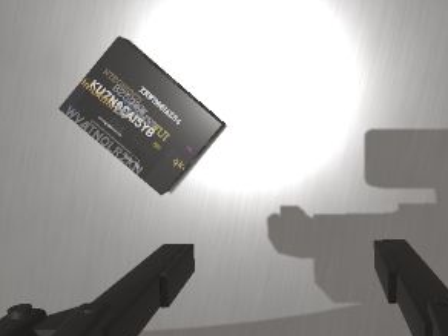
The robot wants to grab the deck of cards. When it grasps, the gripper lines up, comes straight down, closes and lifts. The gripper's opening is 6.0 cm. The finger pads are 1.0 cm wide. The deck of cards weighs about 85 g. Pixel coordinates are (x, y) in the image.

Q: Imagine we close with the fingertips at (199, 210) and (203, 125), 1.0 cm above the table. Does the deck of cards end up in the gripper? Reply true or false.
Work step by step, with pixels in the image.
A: Way in: a finger hits the deck of cards at (194, 123).
Answer: false
